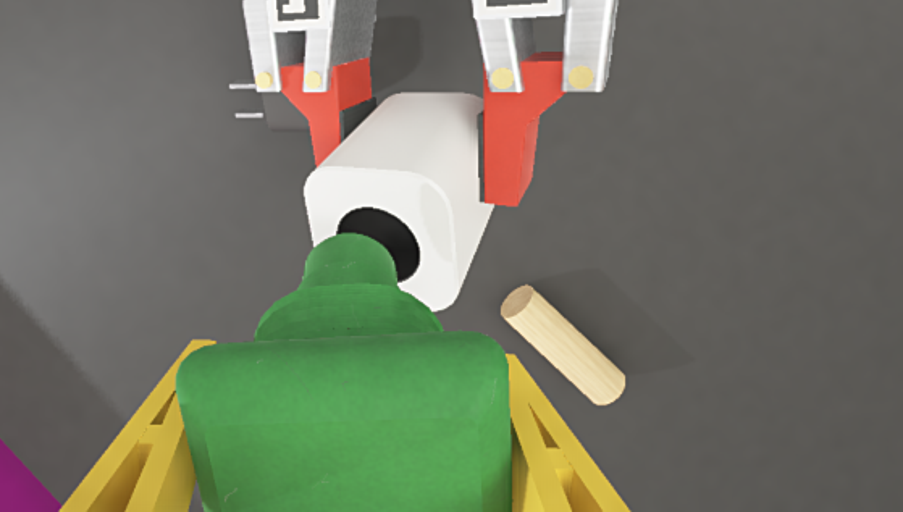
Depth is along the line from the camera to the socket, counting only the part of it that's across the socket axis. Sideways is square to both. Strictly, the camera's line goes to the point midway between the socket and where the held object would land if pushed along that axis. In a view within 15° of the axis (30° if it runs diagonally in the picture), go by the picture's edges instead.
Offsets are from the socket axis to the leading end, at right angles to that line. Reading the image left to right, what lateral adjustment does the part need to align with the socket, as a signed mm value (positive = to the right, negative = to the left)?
+1.7 mm
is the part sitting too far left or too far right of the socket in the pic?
too far left
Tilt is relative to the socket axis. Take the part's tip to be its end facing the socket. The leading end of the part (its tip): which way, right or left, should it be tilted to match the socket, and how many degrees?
Right, 17°
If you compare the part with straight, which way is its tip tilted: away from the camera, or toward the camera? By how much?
Away from the camera, 17 degrees
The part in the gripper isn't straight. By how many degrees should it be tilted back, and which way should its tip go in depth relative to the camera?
17°, tip toward the camera
